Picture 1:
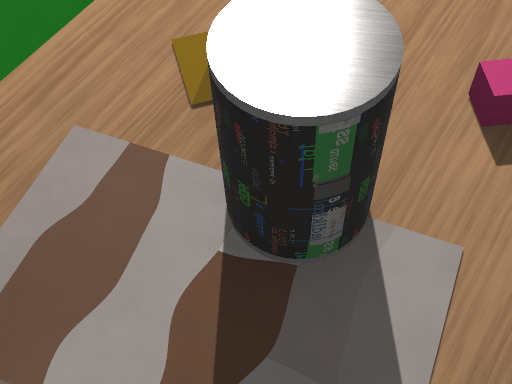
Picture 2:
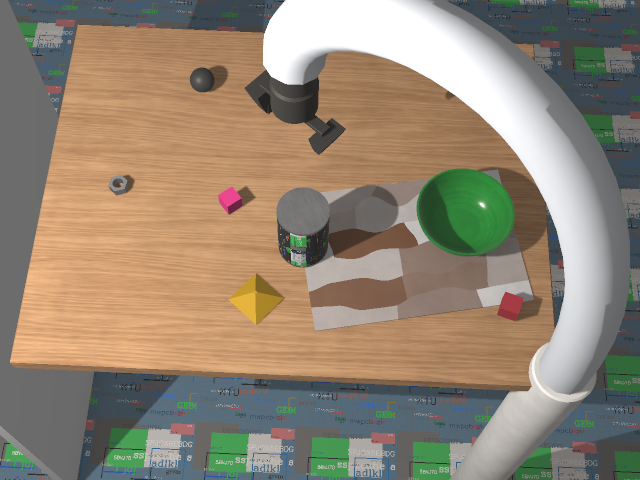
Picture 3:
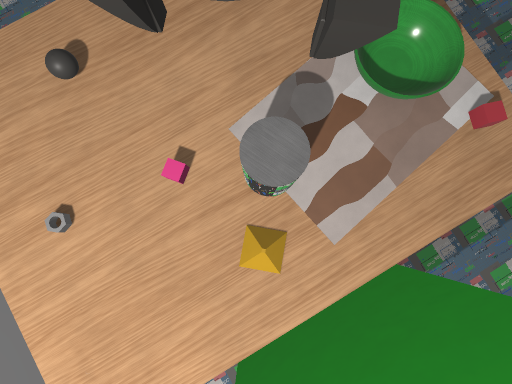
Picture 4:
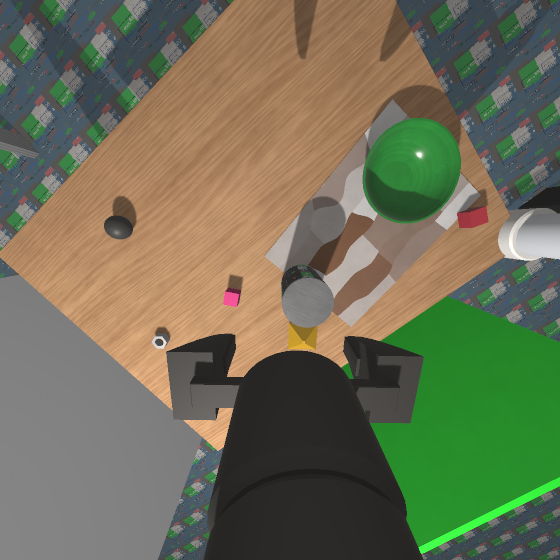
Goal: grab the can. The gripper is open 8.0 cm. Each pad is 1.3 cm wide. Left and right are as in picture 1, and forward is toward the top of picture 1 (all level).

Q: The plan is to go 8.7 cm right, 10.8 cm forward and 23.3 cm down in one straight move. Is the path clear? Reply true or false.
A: true
